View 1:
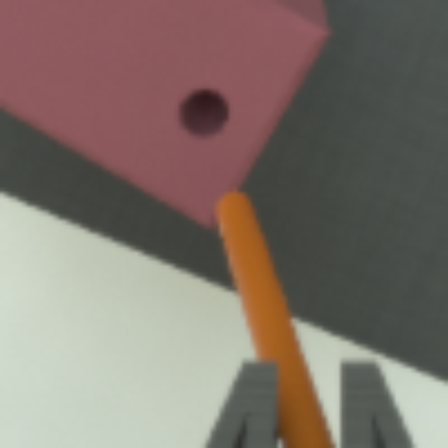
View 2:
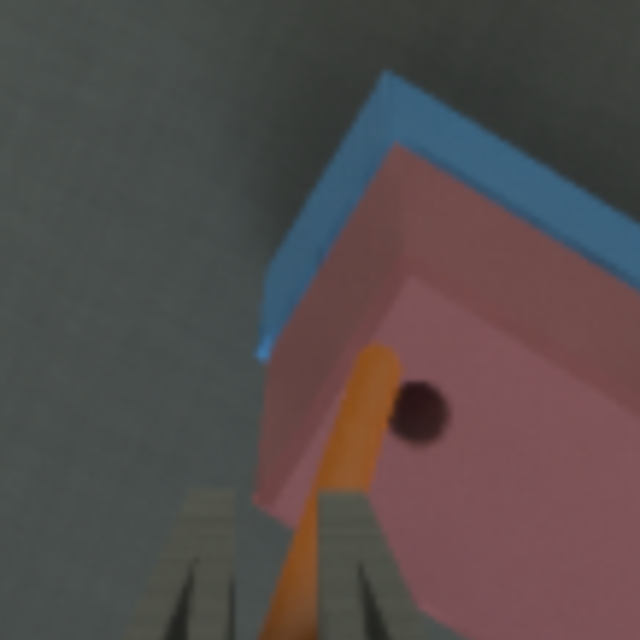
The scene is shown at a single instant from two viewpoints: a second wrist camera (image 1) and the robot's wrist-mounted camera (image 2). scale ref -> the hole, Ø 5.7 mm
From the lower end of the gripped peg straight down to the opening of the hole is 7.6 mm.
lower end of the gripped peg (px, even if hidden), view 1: (233, 207)
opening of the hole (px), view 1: (204, 114)
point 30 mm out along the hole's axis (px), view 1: (189, 226)
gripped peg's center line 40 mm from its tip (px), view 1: (300, 422)
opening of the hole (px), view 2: (417, 413)
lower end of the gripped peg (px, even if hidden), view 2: (379, 365)
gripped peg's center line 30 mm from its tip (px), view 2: (317, 562)
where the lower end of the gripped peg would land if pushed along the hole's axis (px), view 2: (377, 326)
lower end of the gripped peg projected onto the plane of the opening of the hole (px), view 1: (234, 180)
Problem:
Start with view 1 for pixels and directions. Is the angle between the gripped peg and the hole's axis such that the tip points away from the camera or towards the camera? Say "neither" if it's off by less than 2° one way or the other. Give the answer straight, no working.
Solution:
neither
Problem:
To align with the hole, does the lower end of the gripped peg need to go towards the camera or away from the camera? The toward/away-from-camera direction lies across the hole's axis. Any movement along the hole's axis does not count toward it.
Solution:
towards
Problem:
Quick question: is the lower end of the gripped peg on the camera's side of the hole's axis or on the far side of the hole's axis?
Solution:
far side
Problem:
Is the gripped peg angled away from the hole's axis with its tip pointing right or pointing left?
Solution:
left
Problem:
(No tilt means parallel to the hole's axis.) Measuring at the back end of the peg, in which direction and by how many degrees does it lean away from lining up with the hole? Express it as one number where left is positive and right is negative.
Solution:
-9°
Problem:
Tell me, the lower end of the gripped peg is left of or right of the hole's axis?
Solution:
right
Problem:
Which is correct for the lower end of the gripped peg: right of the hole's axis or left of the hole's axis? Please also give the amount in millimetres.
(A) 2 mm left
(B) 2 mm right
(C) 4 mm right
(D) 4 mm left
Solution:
C
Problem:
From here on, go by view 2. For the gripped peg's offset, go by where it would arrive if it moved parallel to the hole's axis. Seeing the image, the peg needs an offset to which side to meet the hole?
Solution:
The right
